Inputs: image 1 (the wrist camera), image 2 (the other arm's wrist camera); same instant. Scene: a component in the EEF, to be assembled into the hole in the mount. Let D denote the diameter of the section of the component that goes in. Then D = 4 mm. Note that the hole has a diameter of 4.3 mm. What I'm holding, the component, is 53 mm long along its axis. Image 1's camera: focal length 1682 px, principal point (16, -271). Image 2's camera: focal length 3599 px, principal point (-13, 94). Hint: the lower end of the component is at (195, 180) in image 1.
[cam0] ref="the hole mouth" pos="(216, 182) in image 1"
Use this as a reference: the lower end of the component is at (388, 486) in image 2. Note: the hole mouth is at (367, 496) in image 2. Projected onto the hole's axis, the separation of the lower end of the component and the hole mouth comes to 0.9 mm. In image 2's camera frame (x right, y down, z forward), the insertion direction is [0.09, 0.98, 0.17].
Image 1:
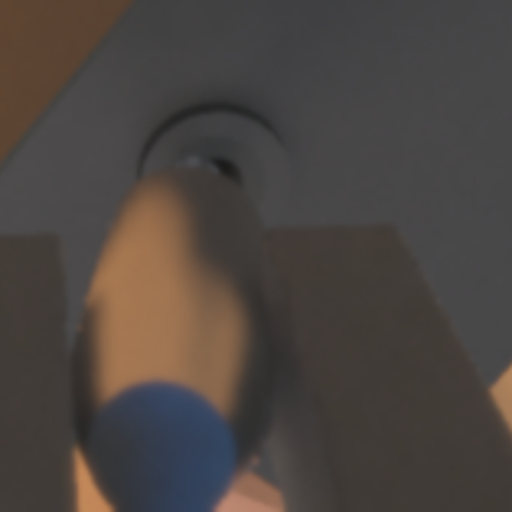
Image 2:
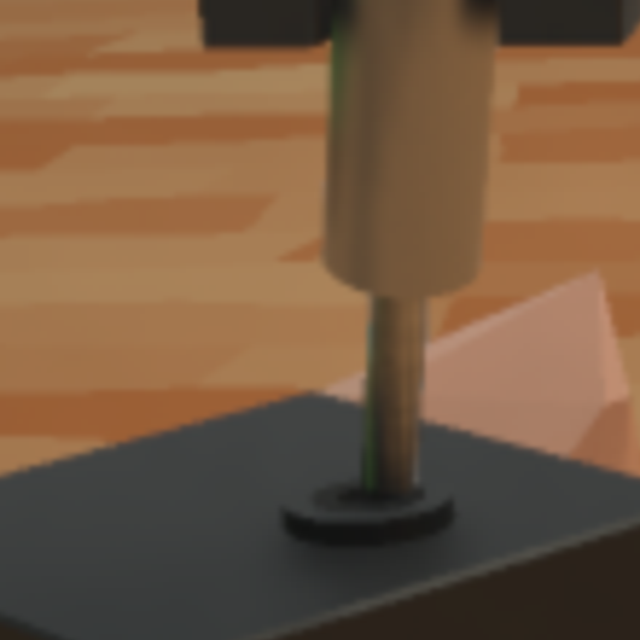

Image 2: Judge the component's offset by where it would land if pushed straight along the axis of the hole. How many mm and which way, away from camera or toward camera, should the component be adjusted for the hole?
1.1 mm away from the camera.
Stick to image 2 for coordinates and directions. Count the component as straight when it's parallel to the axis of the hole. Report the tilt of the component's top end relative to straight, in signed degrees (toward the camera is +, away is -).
+16°
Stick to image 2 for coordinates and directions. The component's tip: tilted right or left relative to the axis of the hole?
left
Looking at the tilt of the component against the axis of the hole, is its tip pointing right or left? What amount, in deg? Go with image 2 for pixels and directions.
6° left
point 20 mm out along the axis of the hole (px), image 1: (263, 327)
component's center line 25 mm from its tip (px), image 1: (183, 276)
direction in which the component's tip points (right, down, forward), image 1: [0.14, 0.02, 0.99]
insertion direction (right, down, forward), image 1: [-0.04, -0.22, 0.97]
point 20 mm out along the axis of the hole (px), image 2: (345, 216)
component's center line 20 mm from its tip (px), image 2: (402, 233)
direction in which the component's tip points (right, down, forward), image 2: [0.00, 0.90, 0.45]
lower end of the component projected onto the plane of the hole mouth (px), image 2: (389, 499)
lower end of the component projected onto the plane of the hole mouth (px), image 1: (194, 175)
